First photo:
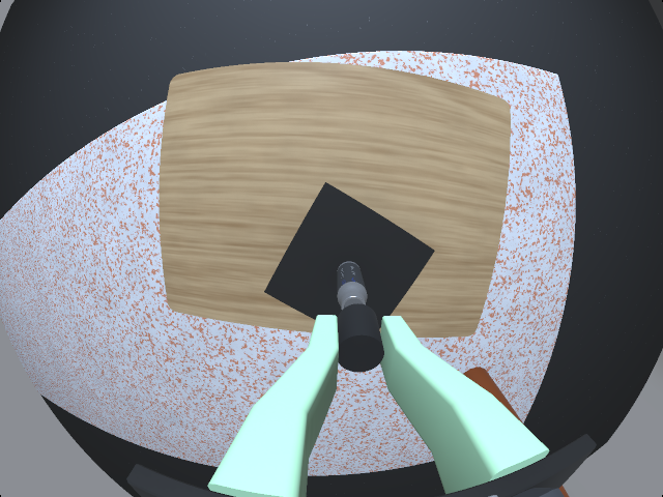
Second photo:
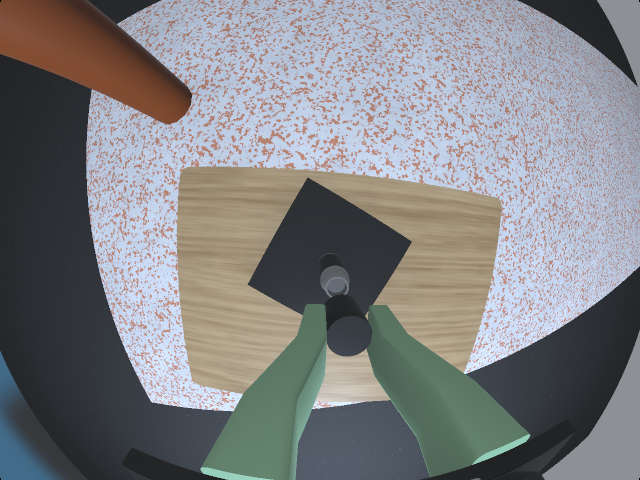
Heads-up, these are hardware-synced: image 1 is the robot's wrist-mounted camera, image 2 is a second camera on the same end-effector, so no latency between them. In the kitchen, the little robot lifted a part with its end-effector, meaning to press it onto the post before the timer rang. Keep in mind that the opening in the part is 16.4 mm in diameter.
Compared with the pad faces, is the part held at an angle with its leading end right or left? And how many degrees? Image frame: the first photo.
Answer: 2.6° right
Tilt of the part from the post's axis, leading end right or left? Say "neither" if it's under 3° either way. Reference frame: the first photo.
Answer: neither
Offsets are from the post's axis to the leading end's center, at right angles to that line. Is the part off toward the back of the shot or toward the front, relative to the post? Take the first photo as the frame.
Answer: Toward the front
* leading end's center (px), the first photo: (357, 320)
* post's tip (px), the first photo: (353, 307)
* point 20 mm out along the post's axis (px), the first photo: (355, 323)
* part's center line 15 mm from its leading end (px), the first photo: (358, 336)
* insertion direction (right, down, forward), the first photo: [0.02, -0.24, 0.97]
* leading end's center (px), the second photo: (341, 311)
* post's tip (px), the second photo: (337, 287)
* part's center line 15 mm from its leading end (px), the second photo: (344, 323)
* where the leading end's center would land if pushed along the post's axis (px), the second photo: (336, 295)
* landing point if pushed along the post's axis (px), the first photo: (354, 300)
